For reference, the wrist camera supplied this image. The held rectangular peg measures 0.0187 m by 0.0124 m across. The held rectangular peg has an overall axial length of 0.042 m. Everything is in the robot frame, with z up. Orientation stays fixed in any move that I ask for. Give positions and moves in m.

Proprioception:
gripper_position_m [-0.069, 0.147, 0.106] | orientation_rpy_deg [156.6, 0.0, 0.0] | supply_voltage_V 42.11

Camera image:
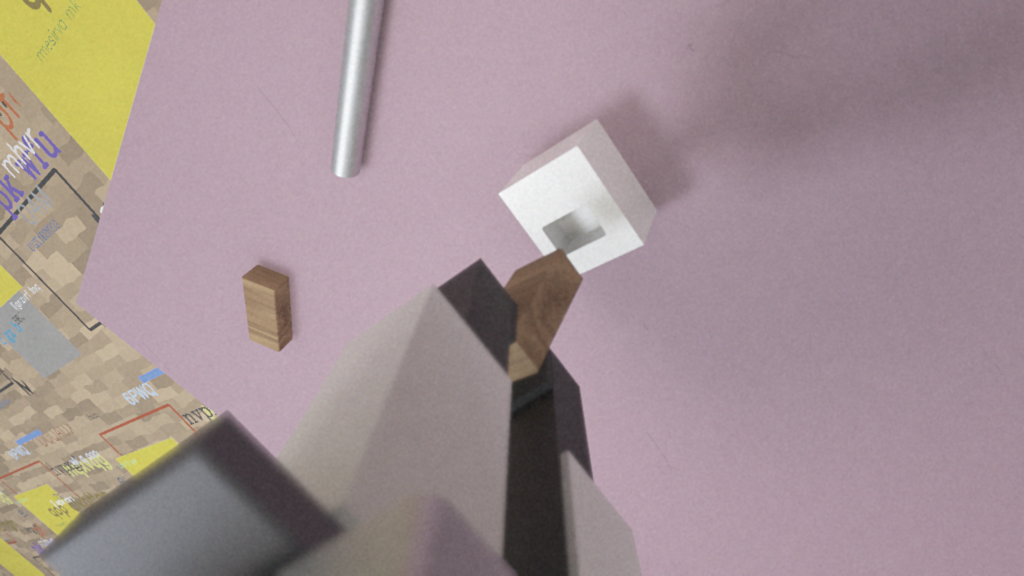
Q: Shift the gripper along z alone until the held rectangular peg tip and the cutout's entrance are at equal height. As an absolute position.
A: [-0.069, 0.147, 0.078]
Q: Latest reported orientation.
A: [156.6, 0.0, 0.0]
